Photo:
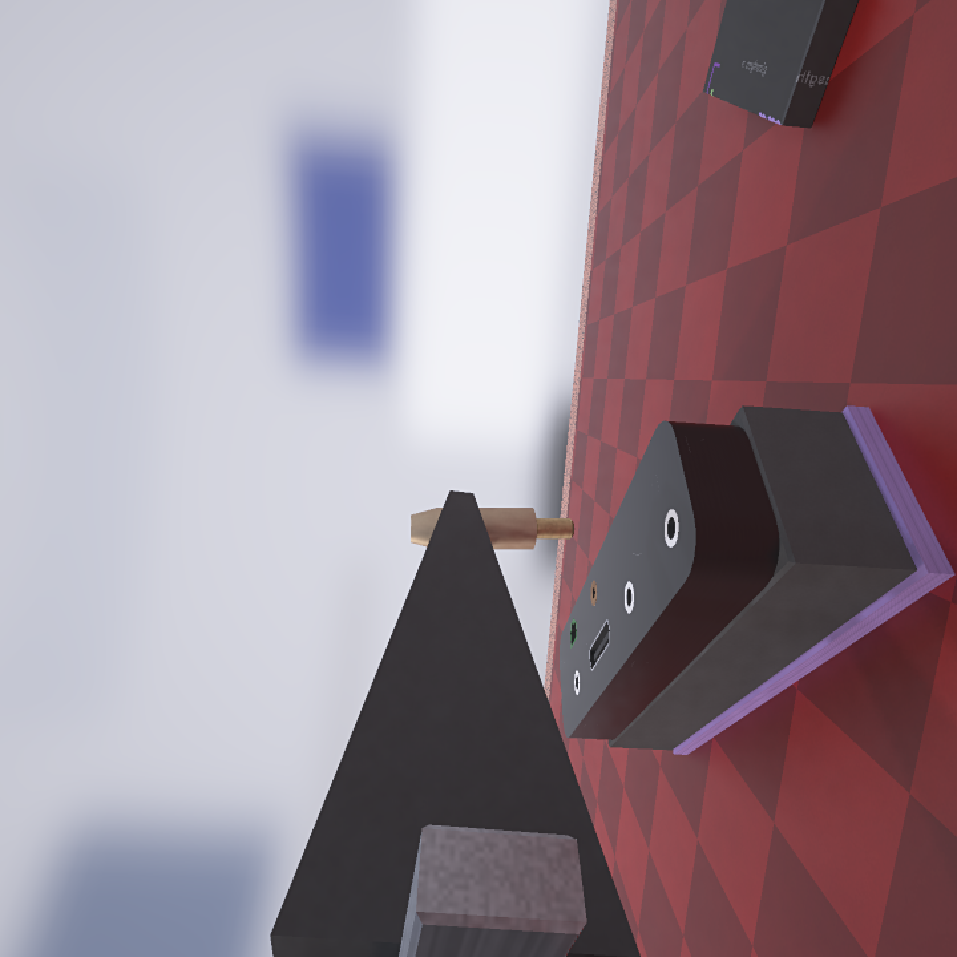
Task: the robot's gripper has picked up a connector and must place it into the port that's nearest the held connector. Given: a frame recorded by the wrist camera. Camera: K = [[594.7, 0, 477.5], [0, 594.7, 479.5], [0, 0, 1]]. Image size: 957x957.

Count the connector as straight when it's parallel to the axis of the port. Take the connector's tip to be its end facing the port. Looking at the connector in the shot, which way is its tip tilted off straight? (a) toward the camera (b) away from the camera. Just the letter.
b
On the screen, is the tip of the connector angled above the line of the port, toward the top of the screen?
Yes
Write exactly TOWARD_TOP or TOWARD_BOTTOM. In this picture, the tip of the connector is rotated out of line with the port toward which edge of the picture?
TOWARD_TOP
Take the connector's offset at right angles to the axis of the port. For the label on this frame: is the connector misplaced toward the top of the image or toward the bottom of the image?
Bottom
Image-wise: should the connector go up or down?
Up
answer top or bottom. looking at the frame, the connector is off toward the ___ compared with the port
bottom
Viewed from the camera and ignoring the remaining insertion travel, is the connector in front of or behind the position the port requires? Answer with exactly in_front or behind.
in_front
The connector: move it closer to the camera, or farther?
Farther
